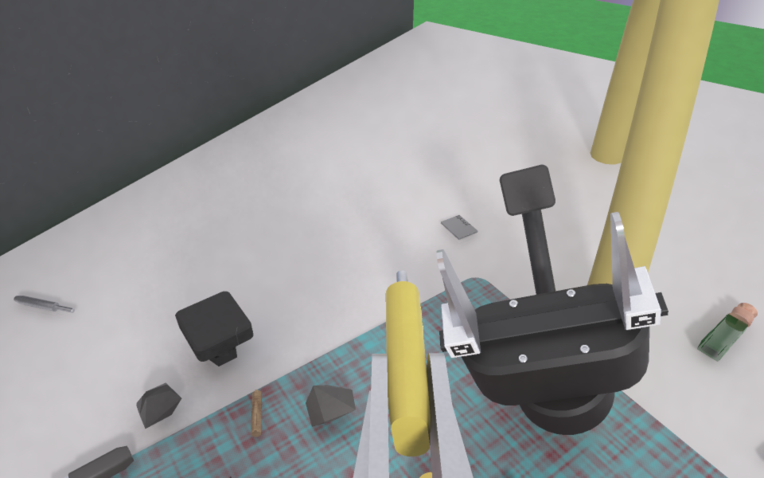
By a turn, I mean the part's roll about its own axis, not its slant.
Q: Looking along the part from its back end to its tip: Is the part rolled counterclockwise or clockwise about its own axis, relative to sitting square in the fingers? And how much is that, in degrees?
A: 7 degrees counterclockwise
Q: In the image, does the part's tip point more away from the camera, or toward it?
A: away
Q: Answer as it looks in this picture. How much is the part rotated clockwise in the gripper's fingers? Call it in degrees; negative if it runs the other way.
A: -7
